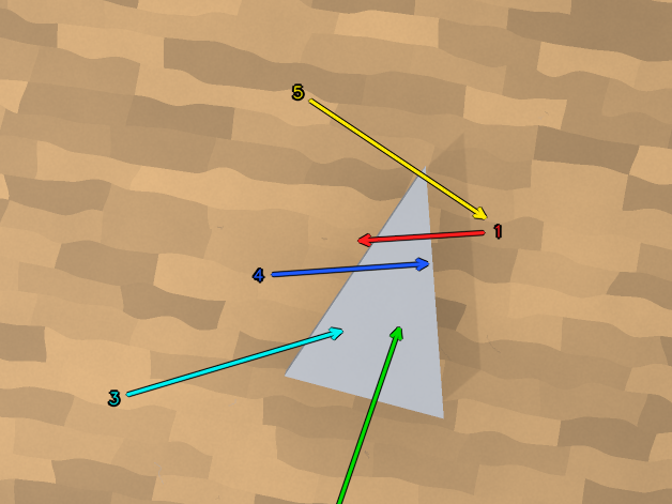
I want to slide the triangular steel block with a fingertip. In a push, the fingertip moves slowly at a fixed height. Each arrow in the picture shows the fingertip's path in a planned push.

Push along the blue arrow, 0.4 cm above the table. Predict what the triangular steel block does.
It slides, and turns clockwise by about 40° (seen from above).
